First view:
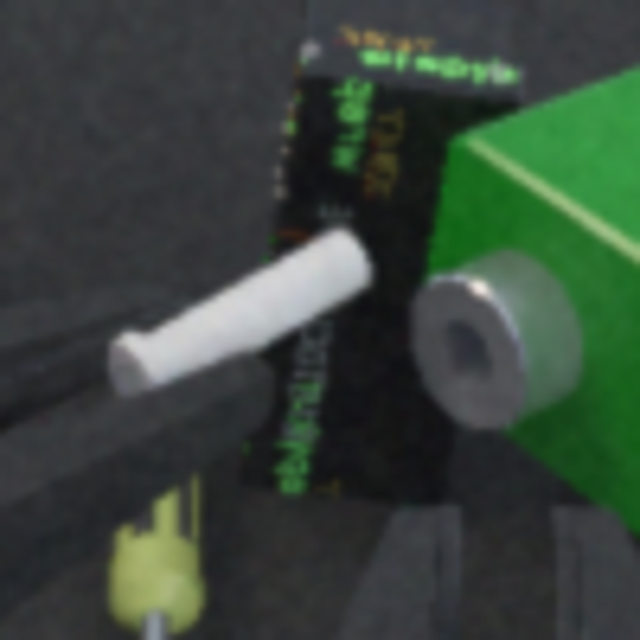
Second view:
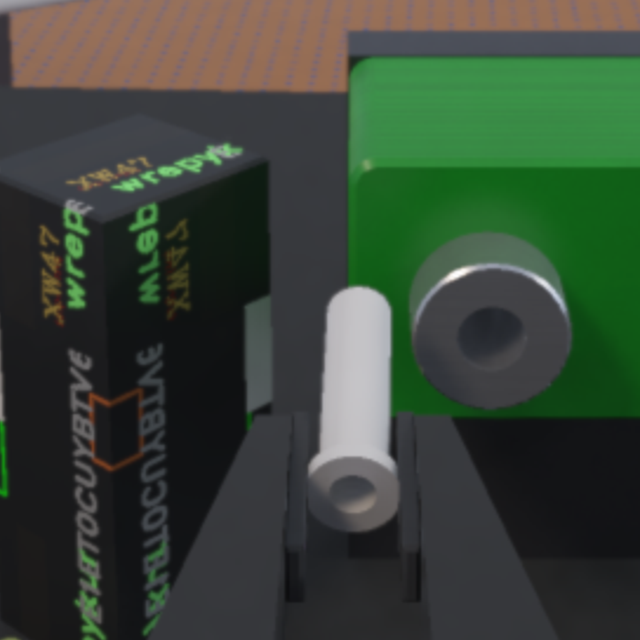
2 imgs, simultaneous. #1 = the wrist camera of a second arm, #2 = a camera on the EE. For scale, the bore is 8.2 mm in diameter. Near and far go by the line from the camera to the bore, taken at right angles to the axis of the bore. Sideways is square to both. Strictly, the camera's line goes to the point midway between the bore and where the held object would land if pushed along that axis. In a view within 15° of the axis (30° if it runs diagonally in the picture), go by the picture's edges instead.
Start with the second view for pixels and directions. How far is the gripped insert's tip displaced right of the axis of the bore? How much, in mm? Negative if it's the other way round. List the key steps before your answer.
Tip at (359, 313), bore at (491, 338)
Gap along the axis ≈ 5.2 mm
Pushed straight in, it lands at (358, 293)
Its miss has a component of 128.8 px left
Scale that way ≈ 8.52 px/mm
Offset = 128.8 / 8.52 = 15.1 mm
Final answer: -15.1
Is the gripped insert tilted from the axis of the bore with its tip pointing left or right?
Right
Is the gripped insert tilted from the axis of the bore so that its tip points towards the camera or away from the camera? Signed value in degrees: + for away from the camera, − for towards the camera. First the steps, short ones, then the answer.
If it were straight, the gripped insert would be seen about 26° from end-on
It's seen about 36° from end-on
Its tail end leans 36 - 26 = 10° away from the camera, so its tip points towards the camera
Final answer: -10
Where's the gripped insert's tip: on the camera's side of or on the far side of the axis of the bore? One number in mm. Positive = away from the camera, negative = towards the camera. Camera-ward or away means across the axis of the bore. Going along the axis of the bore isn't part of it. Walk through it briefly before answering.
The second view: tip at (359, 313), bore at (491, 338)
The first view: tip at (348, 259), bore at (466, 354)
Let g be the gap along the axis, d the offset away from the second view's camera, and s the offset to the right in the second view
s ≈ -15.1 mm
In the second view it looks -5.0 mm out along the axis: 0.45 g + 0.89 d + 0.06 s = -5.0
In the first view it looks 7.7 mm out along the axis: 0.77 g + 0.44 d - 0.45 s = 7.7
Solving: g = 5.3 mm, d = -7.3 mm
Final answer: -7.3
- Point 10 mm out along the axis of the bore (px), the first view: (403, 384)
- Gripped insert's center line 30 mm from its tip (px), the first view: (137, 379)
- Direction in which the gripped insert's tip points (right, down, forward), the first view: [0.72, -0.36, 0.59]
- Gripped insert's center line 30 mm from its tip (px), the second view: (352, 490)
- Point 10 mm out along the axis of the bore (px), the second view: (497, 378)
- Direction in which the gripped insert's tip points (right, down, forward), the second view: [0.02, -0.44, 0.90]
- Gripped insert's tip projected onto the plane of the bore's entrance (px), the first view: (381, 246)
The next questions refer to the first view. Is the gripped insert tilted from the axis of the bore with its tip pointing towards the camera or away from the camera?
Towards
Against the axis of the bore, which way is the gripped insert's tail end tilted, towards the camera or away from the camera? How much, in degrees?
Away, 8 deg
